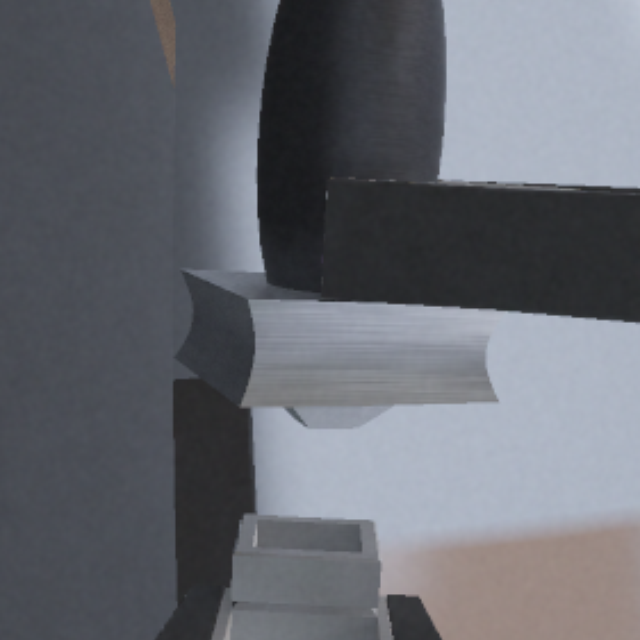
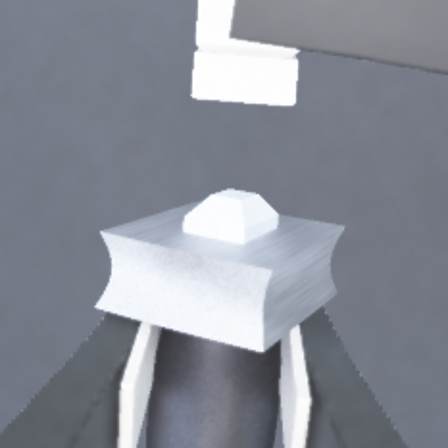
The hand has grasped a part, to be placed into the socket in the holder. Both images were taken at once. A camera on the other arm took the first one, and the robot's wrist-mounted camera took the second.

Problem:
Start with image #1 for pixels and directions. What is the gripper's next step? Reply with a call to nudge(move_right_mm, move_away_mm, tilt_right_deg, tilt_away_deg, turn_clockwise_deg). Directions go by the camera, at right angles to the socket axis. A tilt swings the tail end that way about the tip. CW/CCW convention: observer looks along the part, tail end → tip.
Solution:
nudge(-1.7, 0.0, -2, -1, 24)
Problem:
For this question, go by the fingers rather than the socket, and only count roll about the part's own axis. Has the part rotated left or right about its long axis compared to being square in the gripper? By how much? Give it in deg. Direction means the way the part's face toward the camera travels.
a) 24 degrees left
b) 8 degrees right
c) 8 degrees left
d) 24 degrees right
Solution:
d
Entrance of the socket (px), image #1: [308, 535]
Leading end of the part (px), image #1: [326, 424]
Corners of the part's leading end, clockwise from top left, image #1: [295, 419], [342, 418], [357, 428], [309, 429]
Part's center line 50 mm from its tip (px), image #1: [359, 47]
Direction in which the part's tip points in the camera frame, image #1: [-0.09, 0.99, 0.09]
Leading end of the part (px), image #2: [235, 194]
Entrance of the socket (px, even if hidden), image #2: [243, 95]
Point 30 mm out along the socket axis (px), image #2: [228, 271]
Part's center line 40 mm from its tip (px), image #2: [212, 415]
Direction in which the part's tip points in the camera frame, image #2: [0.10, -1.00, 0.01]
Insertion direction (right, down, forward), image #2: [0.08, -1.00, -0.02]
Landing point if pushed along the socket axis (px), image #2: [243, 96]
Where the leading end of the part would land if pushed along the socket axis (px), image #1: [320, 536]
